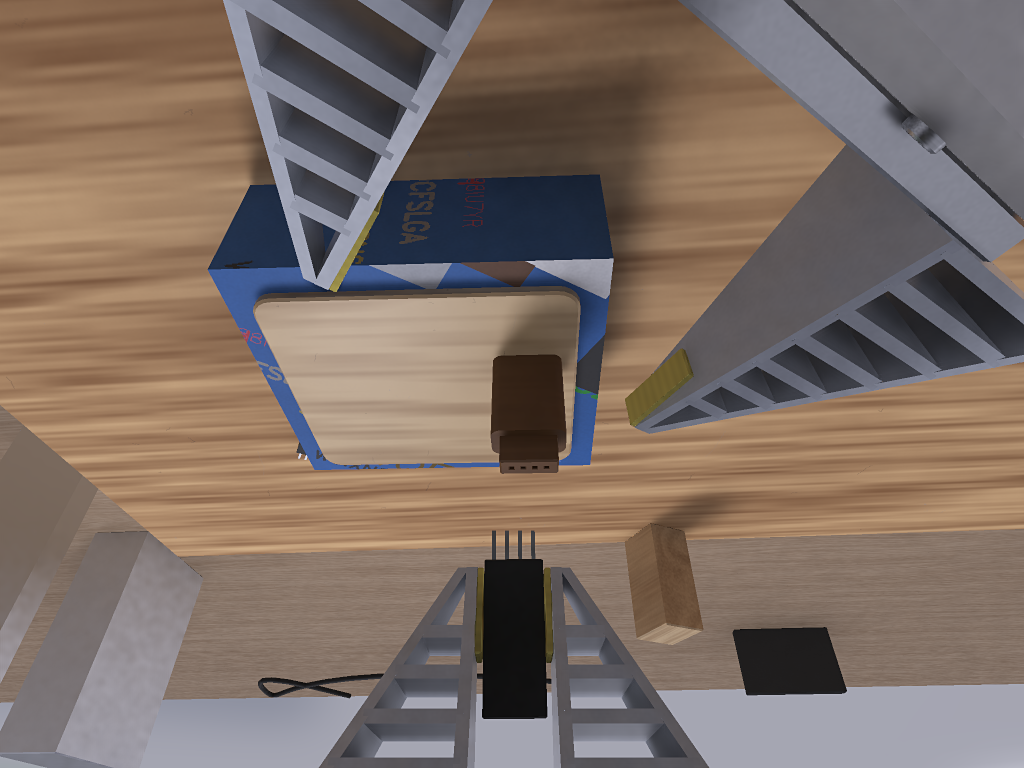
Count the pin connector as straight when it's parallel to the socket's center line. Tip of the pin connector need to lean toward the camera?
No

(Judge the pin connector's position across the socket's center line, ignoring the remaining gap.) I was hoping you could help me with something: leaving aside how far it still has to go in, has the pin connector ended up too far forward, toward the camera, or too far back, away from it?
forward

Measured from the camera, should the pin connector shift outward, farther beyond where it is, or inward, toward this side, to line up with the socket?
Outward

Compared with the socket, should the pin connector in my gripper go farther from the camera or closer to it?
It should go farther from the camera.

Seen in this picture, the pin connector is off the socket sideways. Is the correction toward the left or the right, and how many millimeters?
Toward the right, 3 mm

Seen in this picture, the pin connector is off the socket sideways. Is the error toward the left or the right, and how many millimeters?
Toward the left, 3 mm

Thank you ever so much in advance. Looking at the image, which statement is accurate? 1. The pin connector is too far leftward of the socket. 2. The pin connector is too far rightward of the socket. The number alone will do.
1
